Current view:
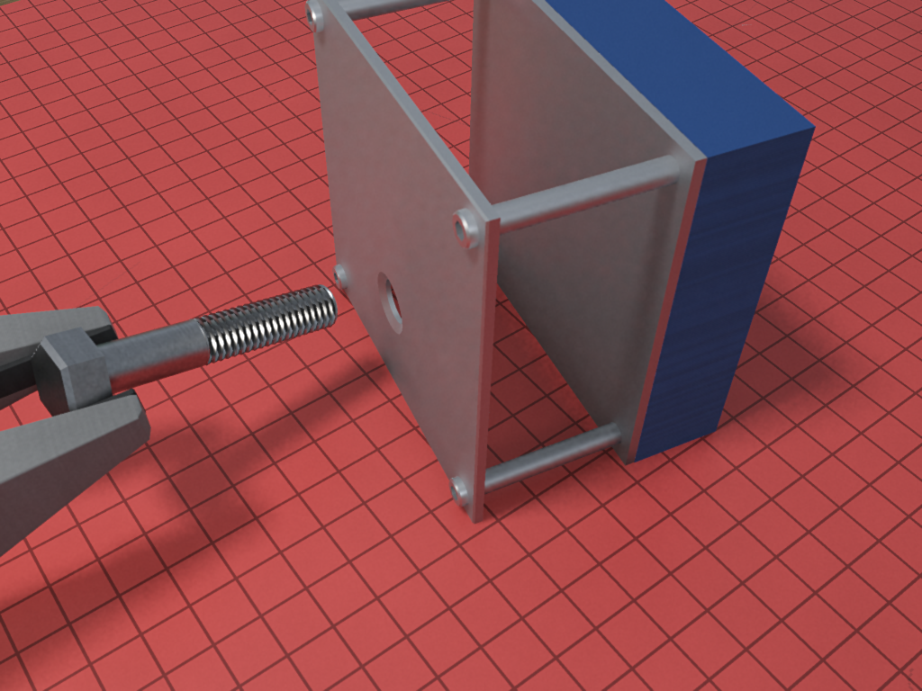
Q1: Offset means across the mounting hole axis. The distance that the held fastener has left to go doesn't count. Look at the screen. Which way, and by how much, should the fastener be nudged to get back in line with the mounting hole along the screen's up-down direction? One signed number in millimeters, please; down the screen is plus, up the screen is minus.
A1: +3.6 mm
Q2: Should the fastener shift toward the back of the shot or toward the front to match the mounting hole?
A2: Toward the front
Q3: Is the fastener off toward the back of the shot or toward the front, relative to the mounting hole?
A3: Toward the back
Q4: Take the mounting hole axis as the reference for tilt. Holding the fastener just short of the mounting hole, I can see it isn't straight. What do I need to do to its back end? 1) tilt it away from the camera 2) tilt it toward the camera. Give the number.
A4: 1
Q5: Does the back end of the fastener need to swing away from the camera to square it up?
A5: Yes
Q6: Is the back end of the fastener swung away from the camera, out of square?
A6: No
